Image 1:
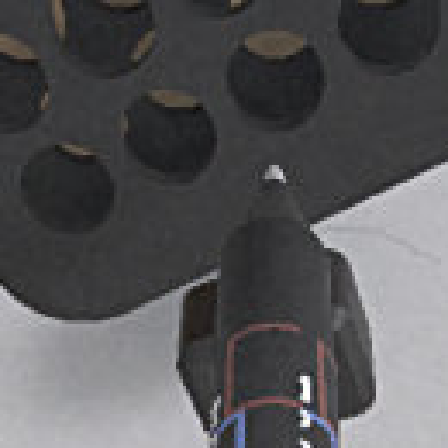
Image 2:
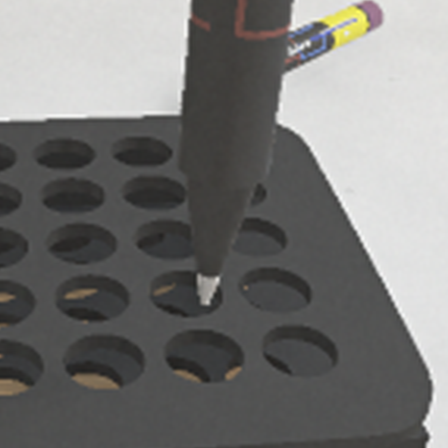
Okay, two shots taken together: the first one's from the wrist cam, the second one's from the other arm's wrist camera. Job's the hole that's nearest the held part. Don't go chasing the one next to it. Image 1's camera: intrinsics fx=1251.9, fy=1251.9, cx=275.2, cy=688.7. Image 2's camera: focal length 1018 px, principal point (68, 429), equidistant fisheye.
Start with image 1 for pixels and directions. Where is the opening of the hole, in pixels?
(275, 83)
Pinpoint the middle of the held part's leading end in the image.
(273, 170)
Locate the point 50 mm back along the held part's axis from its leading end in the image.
(274, 386)
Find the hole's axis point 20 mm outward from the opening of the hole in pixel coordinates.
(275, 150)
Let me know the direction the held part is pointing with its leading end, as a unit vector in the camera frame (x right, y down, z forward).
[0.00, -0.74, 0.67]
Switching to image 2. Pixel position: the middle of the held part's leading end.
(204, 302)
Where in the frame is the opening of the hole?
(204, 355)
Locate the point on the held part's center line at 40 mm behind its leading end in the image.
(233, 74)
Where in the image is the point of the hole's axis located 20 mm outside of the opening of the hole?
(216, 262)
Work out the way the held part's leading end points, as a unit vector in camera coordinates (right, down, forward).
[-0.02, 0.70, 0.71]
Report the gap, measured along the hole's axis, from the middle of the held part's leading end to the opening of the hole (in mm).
15 mm
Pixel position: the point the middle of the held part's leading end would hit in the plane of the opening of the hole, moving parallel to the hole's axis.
(195, 372)
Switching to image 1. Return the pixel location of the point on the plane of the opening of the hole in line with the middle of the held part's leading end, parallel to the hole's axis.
(273, 118)
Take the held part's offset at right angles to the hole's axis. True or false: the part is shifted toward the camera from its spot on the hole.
False
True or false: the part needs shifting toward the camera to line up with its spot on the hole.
True
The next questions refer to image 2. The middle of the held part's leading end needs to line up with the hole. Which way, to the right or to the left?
Right
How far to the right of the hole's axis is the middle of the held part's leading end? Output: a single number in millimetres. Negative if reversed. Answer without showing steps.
-1
